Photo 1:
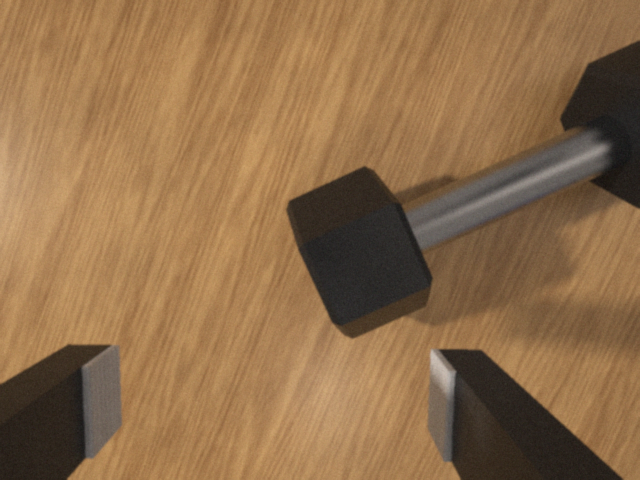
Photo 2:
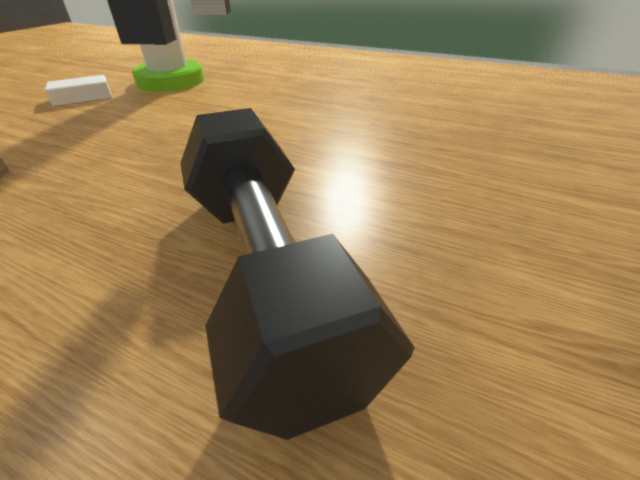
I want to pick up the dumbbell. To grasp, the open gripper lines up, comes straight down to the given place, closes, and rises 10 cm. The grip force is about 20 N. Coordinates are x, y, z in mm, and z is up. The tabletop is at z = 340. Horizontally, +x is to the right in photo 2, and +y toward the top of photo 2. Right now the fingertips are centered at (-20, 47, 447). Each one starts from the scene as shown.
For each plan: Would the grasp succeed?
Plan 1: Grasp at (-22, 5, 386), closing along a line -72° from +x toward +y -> No
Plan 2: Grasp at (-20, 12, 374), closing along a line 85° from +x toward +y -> No
